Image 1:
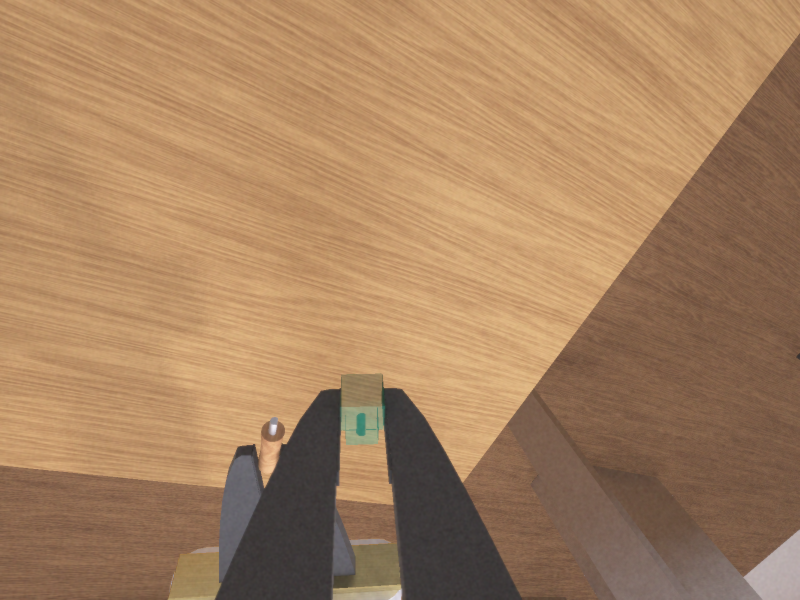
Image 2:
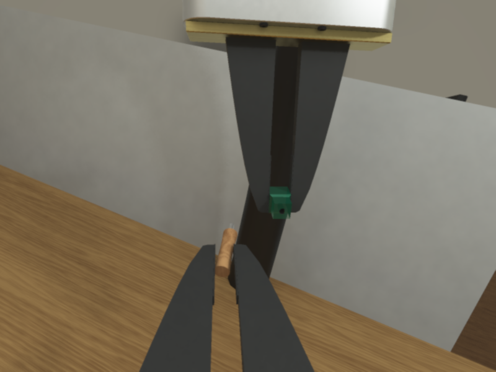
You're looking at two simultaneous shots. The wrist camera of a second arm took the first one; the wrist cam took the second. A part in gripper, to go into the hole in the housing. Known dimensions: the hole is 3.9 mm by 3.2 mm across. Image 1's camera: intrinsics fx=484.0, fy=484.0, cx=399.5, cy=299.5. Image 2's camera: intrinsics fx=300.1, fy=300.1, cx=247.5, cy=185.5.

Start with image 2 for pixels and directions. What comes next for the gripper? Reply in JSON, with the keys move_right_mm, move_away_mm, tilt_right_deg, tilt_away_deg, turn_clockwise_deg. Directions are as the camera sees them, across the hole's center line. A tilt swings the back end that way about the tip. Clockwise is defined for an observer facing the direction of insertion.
{"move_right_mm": 33.7, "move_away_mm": -0.2, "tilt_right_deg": 13, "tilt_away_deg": -7, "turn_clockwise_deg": 5}
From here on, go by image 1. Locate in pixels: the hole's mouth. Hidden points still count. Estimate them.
[361, 431]
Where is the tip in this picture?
[274, 421]
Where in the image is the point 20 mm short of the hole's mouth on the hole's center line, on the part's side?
[361, 462]
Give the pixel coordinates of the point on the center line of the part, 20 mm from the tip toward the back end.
[271, 444]
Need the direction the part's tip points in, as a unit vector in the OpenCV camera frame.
[0.26, -0.66, -0.71]
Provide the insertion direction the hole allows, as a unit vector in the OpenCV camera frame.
[0.06, -0.79, -0.61]
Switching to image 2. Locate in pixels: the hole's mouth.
[282, 211]
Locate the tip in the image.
[232, 225]
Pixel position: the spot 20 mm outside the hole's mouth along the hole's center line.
[288, 228]
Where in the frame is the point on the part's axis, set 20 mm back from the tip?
[227, 247]
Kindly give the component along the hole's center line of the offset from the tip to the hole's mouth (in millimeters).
3.3 mm
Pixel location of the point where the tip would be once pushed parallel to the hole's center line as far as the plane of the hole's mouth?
[232, 222]
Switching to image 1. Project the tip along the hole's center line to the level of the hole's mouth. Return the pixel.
[273, 415]
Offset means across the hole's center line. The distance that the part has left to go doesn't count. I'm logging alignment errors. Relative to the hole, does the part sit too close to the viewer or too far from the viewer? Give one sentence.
It sits too far from the viewer.
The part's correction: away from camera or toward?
Toward the camera.
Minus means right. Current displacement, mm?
31.5 mm
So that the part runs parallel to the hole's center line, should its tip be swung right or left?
left
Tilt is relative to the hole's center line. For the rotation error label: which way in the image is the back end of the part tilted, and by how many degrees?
Left, 10°
